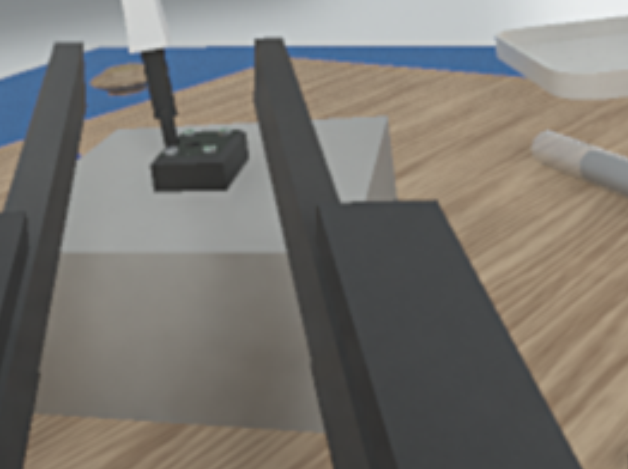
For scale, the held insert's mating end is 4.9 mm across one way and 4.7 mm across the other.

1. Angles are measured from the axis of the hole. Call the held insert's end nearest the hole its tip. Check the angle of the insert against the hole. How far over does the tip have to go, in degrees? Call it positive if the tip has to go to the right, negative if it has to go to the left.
-4°
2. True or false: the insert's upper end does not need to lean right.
false
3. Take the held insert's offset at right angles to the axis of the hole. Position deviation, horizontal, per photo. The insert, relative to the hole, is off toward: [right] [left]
Left
